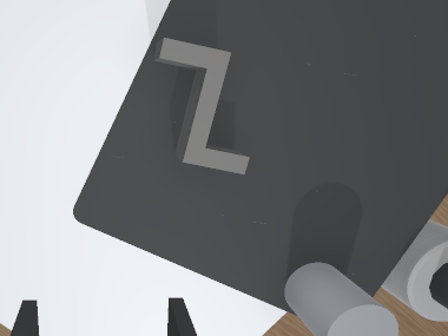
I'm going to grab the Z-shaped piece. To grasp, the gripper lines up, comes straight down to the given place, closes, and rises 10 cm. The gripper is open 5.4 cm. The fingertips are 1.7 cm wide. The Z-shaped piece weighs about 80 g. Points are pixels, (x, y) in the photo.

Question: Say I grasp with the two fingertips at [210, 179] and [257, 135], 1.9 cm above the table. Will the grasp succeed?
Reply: Yes.
